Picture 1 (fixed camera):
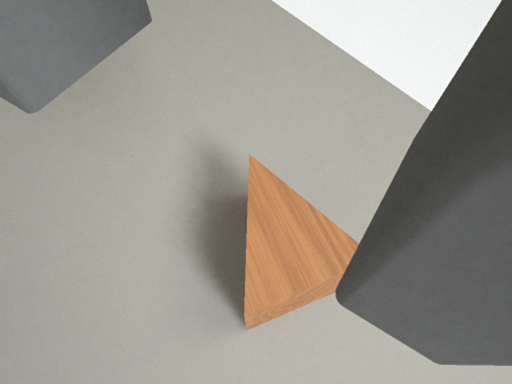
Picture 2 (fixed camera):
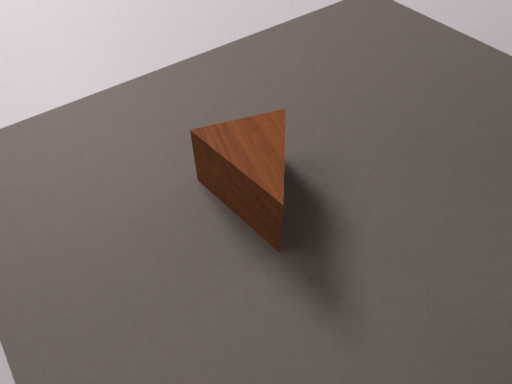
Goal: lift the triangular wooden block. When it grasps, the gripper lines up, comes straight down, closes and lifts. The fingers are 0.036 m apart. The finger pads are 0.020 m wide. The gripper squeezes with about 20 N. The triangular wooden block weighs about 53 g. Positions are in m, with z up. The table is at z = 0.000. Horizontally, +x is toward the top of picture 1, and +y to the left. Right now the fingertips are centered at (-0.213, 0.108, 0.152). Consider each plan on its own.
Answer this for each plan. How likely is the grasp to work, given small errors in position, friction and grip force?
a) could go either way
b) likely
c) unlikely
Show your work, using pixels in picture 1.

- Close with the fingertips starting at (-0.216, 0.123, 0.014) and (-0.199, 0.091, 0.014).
Open fingertips: (217, 330) and (286, 293)
Their height above the table: 0.014 m
Way in: a finger hits the triangular wooden block at (322, 207).
Answer: c

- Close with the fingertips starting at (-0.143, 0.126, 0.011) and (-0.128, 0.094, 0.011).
Open fingertips: (218, 195) and (274, 171)
Their height above the table: 0.011 m
Way in: clear.
The fingers overlap it by 0.032 m from their tips.
Width at the pads: 0.005 m
Once gripped, the pads press on it about 25° from head-on.
Weight: about 53 g
Center of mass: (285, 252), 0.043 m horizontally from the middle of where it's gripped
The pads can hold that.
Answer: b
